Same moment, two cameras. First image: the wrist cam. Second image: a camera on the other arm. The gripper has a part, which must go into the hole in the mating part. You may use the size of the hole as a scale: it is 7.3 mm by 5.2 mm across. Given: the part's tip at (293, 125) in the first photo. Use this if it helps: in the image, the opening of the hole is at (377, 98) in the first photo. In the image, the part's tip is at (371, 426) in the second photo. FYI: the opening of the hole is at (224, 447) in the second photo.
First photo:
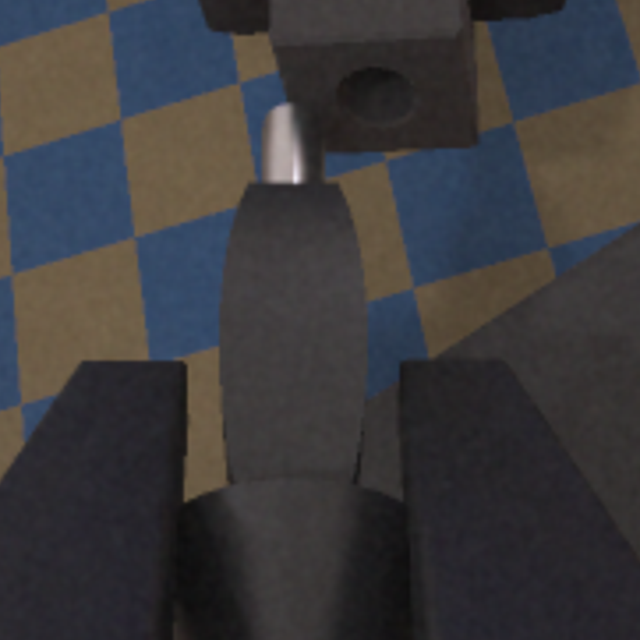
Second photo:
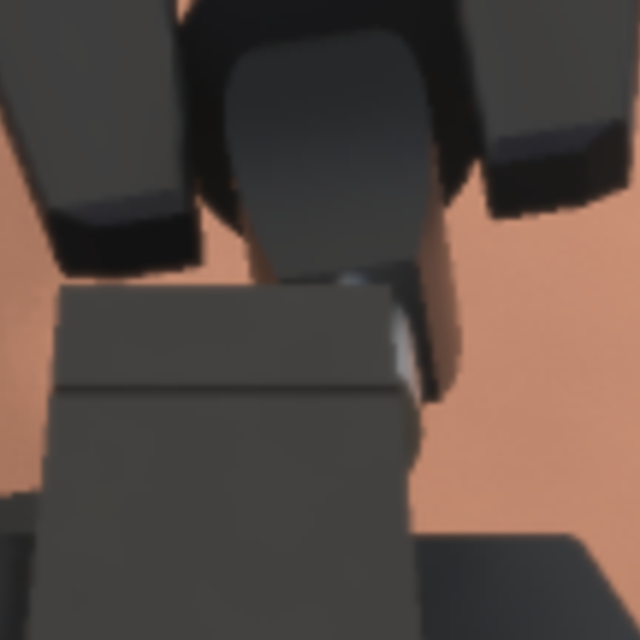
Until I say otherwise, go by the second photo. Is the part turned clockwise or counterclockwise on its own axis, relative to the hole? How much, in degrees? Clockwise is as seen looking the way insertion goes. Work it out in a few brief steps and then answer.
Across its tip, its midline runs from (319, 434) to (423, 417)
Matched to the hole, that would run from (318, 427) to (424, 425)
So it's rolled about 9° clockwise
Answer: 9° clockwise
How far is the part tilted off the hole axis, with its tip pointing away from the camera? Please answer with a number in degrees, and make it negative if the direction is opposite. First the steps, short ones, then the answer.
Tip at (371, 426)
30 mm back along its center line: (323, 76)
If it were straight, that would be at (344, 68)
The difference has a component of 7.9 px away from the camera
At about 18.33 px/mm, that's 7.9 / 18.33 = 0.4 mm
Its tail end leans asin(0.4 / 30) = 1° that way, so its tip points towards the camera
Answer: -1
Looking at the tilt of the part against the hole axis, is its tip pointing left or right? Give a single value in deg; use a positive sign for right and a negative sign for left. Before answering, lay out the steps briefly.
Tip at (371, 426)
30 mm back along its center line: (323, 76)
If it were straight, that would be at (344, 68)
The difference has a component of 21.0 px left
At about 20.12 px/mm, that's 21.0 / 20.12 = 1.0 mm
Its tail end leans asin(1.0 / 30) = 2° that way, so its tip points right
Answer: +2
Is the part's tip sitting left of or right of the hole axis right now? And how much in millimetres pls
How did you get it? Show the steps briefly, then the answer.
Tip at (371, 426), hole at (224, 447)
Gap along the axis ≈ 1.7 mm
Pushed straight in, it lands at (373, 451)
Its miss has a component of 148.7 px right
Scale that way ≈ 24.94 px/mm
Offset = 148.7 / 24.94 = 6.0 mm
Answer: 6.0 mm right
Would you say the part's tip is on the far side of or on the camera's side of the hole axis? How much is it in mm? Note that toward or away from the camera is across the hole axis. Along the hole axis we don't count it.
0.4 mm to the far side
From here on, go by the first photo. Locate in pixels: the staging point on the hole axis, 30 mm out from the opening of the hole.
(375, 543)
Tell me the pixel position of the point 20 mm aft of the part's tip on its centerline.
(293, 410)
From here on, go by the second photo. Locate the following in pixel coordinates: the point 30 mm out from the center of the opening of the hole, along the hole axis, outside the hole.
(224, 81)
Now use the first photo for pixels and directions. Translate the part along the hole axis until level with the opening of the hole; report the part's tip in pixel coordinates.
(294, 104)
